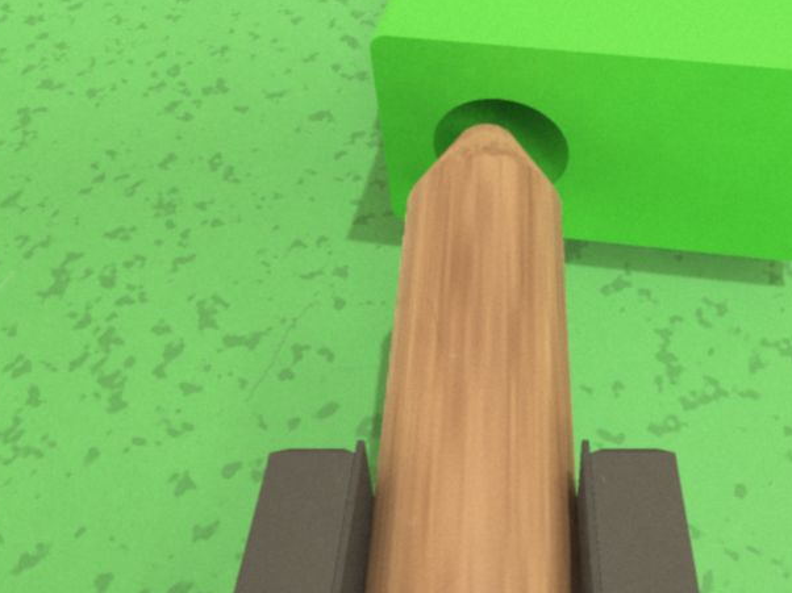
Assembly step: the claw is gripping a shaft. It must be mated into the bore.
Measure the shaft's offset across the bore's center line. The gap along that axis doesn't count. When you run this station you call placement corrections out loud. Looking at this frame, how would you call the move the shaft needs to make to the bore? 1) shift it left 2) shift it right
2
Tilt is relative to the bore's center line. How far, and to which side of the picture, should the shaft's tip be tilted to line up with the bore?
7.7° to the right
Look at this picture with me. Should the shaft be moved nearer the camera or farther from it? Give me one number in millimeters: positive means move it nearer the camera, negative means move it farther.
-6 mm
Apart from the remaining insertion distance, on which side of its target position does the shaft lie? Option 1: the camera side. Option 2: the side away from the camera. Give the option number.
1
